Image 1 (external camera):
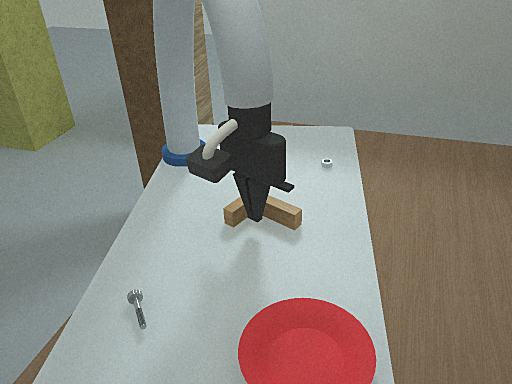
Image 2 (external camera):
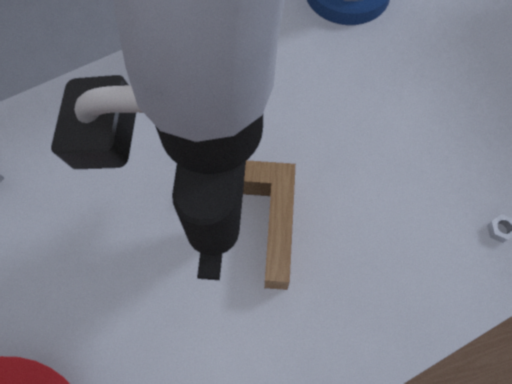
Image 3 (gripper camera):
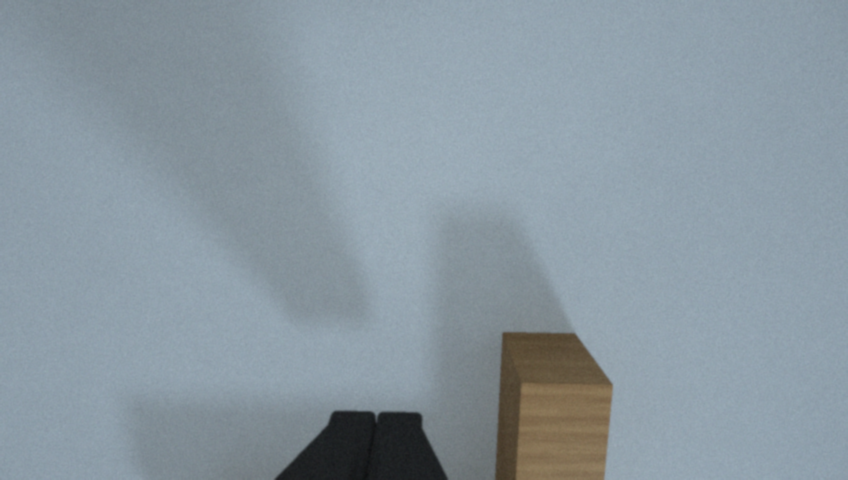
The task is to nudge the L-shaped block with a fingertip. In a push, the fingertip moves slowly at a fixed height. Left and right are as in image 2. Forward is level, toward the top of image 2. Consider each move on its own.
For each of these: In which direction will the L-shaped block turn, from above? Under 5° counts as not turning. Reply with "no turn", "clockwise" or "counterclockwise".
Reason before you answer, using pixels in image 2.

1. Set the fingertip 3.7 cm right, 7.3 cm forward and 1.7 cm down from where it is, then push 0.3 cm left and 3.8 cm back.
Center of mass: (266, 208)
Path: (270, 147) to (268, 187)
The line of the push goes through the center of mass.
That leaves almost no lever to turn it.
Answer: no turn

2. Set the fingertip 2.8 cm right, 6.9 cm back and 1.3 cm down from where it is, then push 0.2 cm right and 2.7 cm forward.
Center of mass: (266, 208)
Path: (261, 306) to (263, 272)
Looking along the push, its line passes 0.1 cm right of the center of mass.
That leaves almost no lever to turn it.
Answer: no turn
